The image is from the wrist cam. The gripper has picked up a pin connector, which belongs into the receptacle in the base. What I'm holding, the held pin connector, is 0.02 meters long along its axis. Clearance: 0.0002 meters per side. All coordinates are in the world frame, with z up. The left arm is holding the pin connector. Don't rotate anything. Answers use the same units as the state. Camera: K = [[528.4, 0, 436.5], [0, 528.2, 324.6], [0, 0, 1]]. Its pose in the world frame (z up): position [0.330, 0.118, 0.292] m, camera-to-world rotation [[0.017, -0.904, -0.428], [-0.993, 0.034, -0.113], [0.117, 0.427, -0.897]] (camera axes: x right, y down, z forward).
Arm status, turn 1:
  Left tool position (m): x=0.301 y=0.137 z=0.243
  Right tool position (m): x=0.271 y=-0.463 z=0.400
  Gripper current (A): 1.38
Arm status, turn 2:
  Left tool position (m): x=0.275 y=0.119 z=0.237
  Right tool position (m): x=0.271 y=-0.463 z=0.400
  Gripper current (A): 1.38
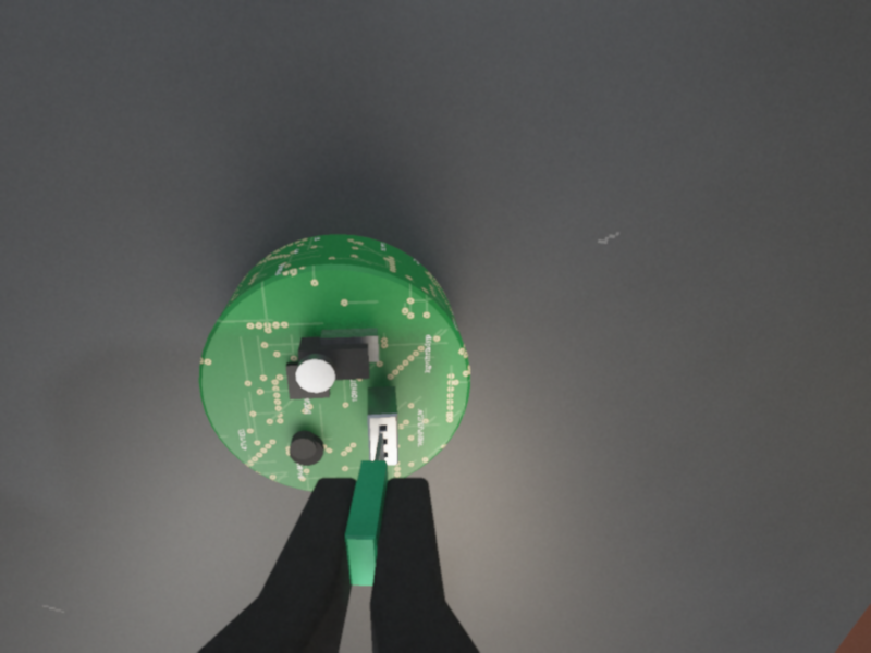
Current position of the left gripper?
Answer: x=0.275 y=0.119 z=0.237

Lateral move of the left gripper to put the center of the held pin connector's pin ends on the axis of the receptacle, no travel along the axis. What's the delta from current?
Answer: x=0.000 y=0.000 z=0.000
